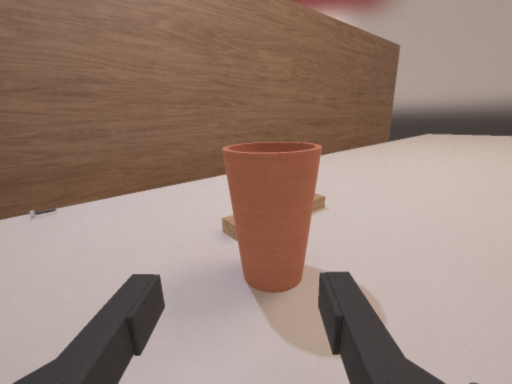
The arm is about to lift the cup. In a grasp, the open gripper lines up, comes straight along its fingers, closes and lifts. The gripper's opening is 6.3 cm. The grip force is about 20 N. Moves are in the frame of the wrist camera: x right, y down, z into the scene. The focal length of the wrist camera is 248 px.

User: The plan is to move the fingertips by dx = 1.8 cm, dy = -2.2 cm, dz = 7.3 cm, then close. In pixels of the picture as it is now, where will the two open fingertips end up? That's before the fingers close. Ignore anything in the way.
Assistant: (227, 218) and (317, 216)

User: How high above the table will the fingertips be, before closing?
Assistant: 4.5 cm

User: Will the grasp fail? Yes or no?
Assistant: No

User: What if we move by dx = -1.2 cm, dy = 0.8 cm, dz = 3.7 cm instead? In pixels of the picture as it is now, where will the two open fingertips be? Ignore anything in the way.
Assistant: (166, 279) and (279, 277)

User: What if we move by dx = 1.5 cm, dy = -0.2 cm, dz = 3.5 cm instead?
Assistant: (213, 261) and (329, 259)

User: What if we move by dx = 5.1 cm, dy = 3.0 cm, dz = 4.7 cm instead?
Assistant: (277, 309) and (384, 308)

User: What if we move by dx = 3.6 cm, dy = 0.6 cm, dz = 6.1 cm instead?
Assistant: (252, 262) and (349, 261)

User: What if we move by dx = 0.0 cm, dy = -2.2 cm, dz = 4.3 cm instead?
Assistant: (190, 222) and (299, 220)

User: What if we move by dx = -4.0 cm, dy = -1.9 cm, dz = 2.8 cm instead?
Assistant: (107, 233) and (227, 231)

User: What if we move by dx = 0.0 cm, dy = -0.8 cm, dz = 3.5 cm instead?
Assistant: (186, 251) and (302, 249)

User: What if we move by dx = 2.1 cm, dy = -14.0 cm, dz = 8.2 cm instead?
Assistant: (232, 57) and (318, 54)
